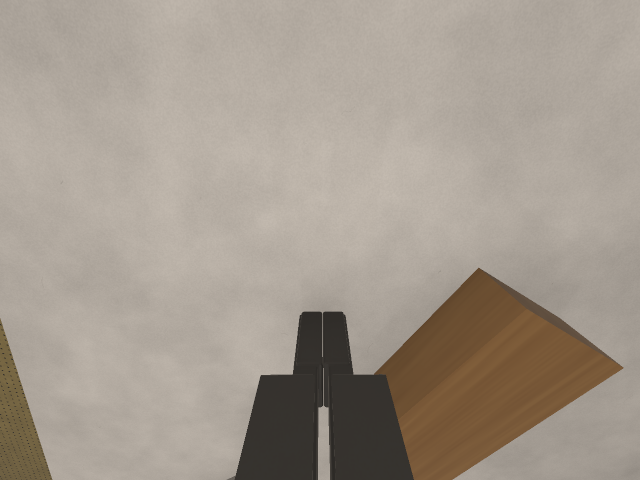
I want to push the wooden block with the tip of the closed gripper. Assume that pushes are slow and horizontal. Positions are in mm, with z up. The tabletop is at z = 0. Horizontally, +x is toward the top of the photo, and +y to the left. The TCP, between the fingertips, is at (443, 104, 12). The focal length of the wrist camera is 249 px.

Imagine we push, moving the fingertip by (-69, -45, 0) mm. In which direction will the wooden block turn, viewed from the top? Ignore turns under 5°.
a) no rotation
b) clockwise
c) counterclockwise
c

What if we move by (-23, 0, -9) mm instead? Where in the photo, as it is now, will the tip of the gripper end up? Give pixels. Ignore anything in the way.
(322, 351)
